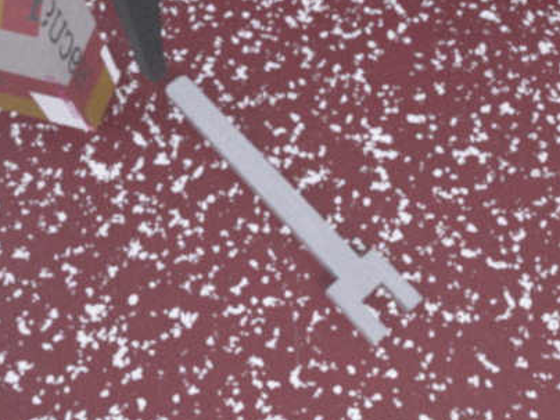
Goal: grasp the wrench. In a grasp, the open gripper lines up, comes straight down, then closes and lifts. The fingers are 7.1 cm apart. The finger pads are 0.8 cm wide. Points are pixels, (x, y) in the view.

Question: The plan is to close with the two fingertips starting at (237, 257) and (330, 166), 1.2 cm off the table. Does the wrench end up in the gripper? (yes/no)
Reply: no
